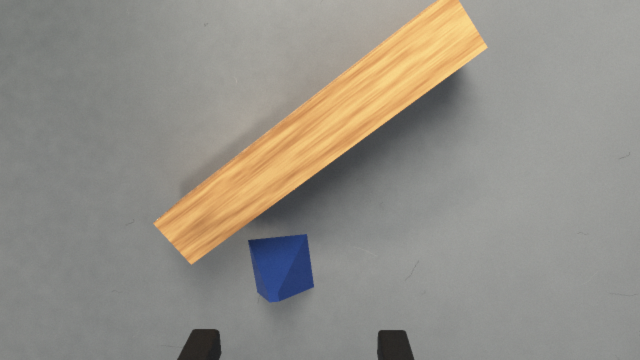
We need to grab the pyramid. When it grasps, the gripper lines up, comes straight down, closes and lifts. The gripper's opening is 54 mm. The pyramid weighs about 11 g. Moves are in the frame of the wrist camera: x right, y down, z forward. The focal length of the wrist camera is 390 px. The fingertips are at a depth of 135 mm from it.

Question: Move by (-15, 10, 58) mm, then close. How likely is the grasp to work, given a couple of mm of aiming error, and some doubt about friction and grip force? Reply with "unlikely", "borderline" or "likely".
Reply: unlikely

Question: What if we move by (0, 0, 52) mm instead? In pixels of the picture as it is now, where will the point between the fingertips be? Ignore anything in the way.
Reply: (304, 296)

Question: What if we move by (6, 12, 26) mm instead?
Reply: (316, 344)

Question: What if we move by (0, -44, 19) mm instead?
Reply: (301, 209)
